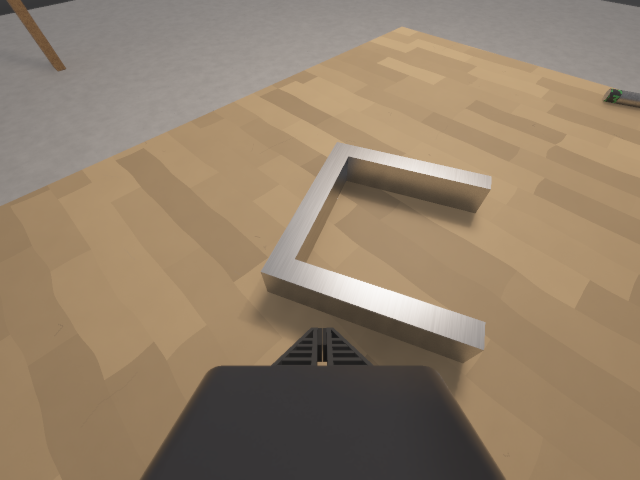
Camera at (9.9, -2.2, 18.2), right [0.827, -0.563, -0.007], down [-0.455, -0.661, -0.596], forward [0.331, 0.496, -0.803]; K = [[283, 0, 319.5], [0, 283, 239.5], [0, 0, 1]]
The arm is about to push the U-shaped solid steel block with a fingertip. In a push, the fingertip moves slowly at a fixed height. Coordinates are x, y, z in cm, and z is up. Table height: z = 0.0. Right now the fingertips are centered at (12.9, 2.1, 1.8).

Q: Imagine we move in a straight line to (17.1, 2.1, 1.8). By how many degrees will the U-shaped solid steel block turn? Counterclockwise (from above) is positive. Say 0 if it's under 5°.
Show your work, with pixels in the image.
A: The push goes from (322, 335) to (378, 297).
In the image, it goes mostly right.
The center of mass is at (364, 223).
The push's line passes below the center of mass.
Pushing right, below the center of mass, turns it counterclockwise.
Answer: 9

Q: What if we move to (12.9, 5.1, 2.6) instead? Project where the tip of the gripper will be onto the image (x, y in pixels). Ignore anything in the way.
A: (294, 291)

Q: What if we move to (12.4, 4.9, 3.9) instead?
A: (287, 287)
